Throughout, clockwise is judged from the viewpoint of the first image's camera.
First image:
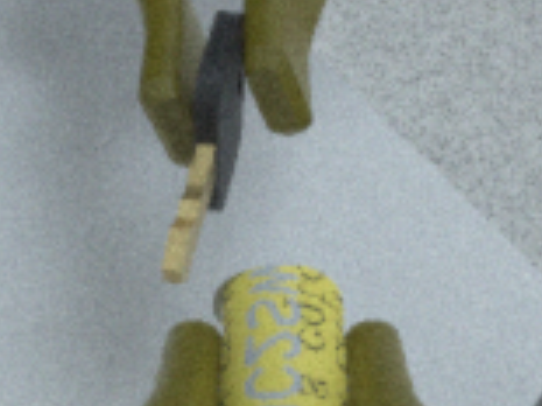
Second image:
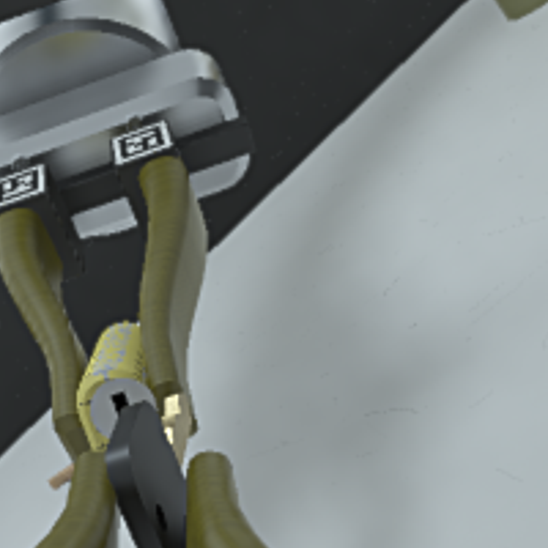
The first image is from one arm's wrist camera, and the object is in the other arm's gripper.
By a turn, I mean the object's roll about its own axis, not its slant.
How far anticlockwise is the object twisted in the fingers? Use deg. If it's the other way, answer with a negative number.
-22
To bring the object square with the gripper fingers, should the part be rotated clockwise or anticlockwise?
Anticlockwise
